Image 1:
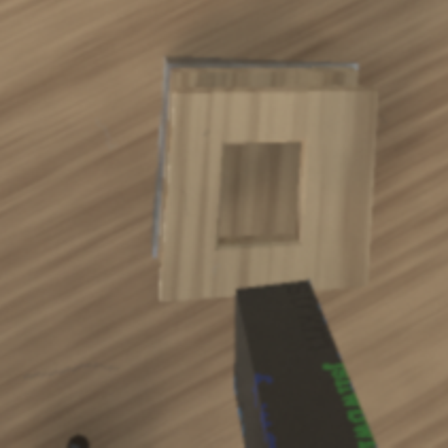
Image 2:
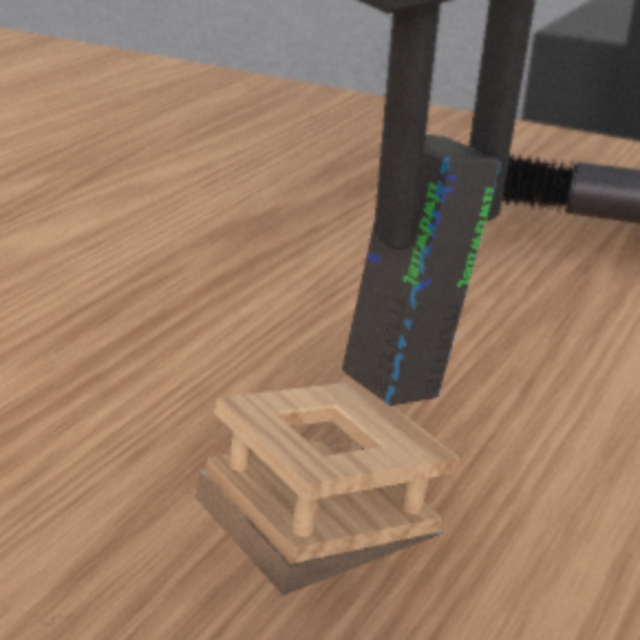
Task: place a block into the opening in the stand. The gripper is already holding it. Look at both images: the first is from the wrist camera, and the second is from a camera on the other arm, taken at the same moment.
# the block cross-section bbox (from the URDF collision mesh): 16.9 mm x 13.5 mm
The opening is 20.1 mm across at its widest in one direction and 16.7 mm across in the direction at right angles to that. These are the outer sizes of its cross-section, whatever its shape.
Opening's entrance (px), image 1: (262, 193)
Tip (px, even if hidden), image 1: (271, 330)
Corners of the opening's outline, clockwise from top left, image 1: (225, 144), (305, 142), (299, 242), (218, 247)
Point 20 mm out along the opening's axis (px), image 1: (278, 237)
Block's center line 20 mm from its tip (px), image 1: (291, 400)
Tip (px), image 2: (388, 386)
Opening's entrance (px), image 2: (329, 428)
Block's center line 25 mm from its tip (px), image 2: (415, 277)
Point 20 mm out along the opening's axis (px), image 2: (346, 351)
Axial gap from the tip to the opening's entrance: 19.3 mm
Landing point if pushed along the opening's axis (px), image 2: (370, 463)
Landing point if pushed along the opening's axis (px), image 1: (256, 277)

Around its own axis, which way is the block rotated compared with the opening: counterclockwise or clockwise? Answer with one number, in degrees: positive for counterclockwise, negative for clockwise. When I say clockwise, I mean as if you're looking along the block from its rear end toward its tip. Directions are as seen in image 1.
3

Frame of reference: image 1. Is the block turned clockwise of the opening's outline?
No.

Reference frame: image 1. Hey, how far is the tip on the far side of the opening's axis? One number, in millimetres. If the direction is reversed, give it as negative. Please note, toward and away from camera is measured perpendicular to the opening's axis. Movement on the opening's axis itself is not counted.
15.3

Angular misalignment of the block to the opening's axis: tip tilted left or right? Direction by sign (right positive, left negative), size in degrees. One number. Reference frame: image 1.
0

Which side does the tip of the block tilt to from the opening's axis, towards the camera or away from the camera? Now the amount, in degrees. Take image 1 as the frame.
0 degrees

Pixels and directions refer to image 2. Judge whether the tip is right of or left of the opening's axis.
Right

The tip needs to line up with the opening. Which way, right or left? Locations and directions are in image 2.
Left
